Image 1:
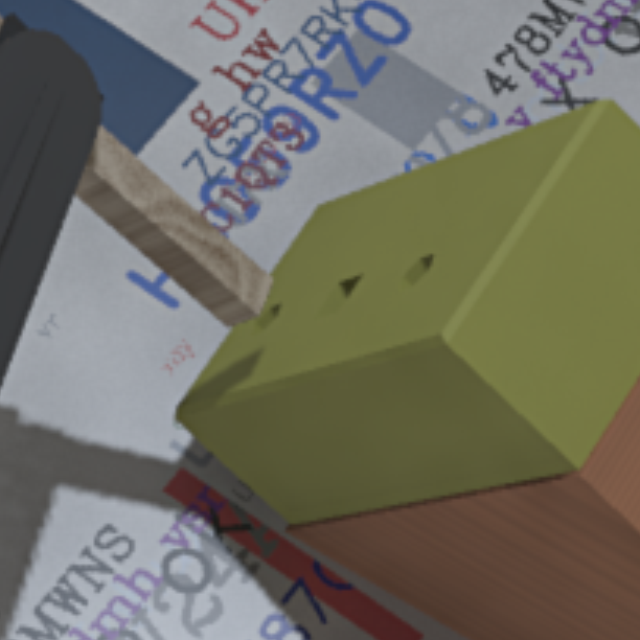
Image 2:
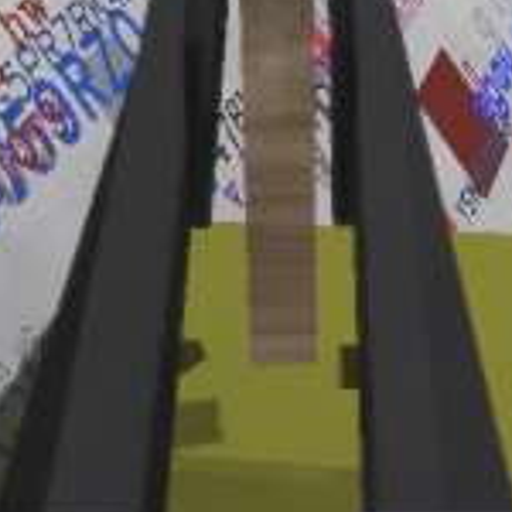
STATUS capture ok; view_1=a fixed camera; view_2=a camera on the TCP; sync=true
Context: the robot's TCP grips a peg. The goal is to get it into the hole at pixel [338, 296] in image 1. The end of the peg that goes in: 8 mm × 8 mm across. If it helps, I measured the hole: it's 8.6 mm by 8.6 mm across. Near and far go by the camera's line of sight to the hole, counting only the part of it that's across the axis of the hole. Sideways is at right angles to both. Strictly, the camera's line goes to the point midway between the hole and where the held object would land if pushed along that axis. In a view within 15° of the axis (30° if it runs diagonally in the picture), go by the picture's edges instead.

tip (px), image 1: [252, 304]
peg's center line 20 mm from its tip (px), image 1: [169, 232]
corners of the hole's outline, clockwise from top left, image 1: [338, 282], [364, 273], [337, 312], [312, 319]
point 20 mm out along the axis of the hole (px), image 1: [254, 218]
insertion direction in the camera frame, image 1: [0.72, 0.63, 0.30]
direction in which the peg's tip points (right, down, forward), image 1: [0.70, 0.56, 0.45]
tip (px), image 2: [284, 343]
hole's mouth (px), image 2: [363, 367]
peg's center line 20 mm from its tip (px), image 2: [281, 212]
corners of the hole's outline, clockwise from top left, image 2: [338, 344], [403, 348], [389, 392], [322, 387]
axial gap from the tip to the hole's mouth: 9.4 mm
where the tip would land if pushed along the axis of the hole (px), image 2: [293, 408]
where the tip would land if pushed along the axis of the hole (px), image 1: [291, 341]
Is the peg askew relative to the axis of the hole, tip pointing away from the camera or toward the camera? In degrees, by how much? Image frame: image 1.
9.5 degrees away
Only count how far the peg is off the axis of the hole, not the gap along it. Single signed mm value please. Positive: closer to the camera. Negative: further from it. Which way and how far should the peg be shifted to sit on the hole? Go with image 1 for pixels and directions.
2.3
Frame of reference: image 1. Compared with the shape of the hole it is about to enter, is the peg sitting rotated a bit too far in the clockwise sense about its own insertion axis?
No
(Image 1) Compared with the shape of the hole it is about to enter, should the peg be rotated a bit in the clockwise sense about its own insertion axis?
Yes
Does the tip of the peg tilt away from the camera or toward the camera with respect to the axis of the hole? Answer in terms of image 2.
away
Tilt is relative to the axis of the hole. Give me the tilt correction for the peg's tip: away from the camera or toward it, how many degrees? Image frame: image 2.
Toward the camera, 7.7°
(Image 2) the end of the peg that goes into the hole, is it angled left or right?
left
